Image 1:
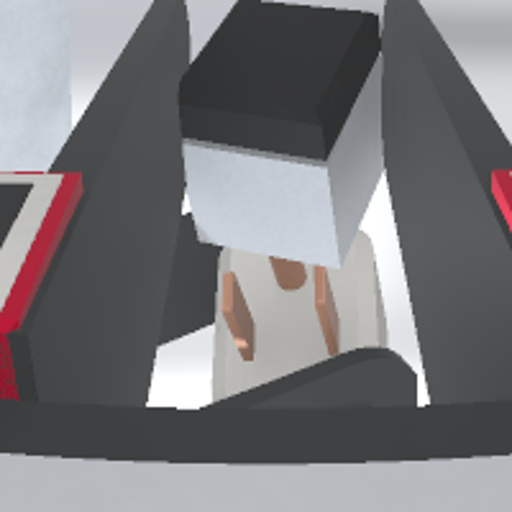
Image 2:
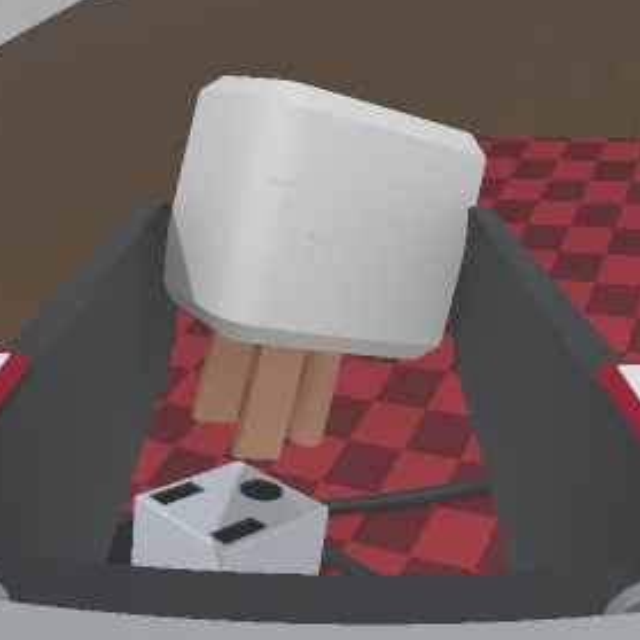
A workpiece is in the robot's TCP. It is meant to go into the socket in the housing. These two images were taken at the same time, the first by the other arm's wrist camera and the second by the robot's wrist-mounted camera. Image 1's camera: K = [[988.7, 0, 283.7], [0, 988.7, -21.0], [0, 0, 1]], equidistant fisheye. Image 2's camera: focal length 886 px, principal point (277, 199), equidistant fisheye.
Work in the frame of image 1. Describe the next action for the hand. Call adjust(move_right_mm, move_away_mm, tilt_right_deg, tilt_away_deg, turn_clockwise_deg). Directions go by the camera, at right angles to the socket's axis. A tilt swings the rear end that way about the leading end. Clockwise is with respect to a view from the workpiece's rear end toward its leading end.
adjust(4.6, -2.3, -4, -9, -19)
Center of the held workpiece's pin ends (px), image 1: (273, 255)
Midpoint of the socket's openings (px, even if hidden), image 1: (298, 199)
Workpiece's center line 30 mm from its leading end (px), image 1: (306, 353)
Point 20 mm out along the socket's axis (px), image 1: (314, 298)
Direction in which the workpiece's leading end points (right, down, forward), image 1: [-0.17, -0.75, -0.64]
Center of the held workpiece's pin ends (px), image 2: (266, 440)
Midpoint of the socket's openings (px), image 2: (233, 501)
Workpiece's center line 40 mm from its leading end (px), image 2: (336, 151)
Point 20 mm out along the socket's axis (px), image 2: (246, 374)
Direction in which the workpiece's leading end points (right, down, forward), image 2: [-0.23, 0.97, 0.05]
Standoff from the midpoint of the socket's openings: 12.0 mm
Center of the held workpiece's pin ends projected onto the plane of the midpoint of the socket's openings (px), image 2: (257, 516)
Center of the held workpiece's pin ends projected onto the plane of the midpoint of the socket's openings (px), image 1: (261, 193)
